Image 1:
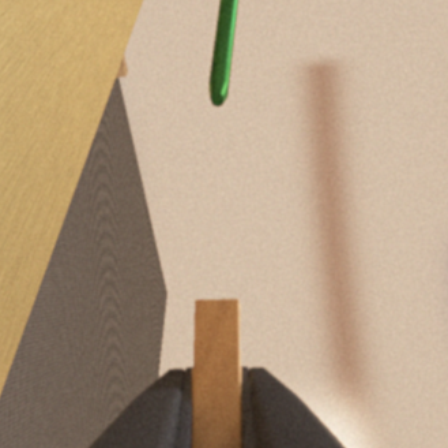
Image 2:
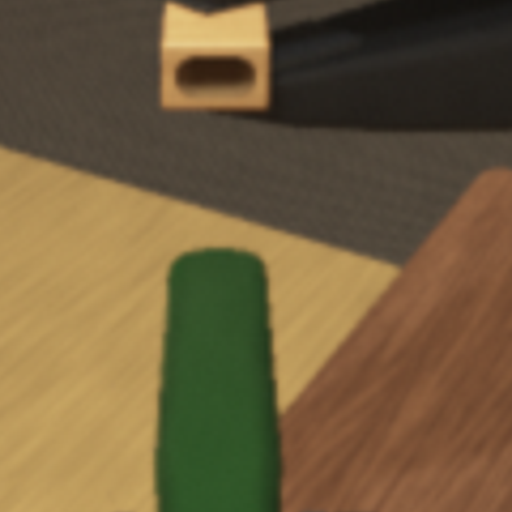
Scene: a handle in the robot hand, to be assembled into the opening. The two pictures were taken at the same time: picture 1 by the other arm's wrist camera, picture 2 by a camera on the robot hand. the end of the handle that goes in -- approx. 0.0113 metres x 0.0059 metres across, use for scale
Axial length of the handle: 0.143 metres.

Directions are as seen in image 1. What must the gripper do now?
Tilt the handle's tail end 5 degrees to the left, pivoting on its leading end. Then slide it straight in.
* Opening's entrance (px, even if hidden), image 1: (217, 308)
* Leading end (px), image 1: (217, 99)
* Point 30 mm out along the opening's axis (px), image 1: (217, 198)
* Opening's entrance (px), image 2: (215, 77)
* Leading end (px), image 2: (217, 262)
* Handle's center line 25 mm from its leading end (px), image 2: (217, 349)
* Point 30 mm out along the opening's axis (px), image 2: (215, 153)
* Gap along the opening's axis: 63 mm
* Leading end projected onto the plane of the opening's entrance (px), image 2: (217, 79)
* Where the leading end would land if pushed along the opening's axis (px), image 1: (215, 308)

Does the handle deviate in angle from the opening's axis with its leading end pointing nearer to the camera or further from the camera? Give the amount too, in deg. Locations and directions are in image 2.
5 degrees further
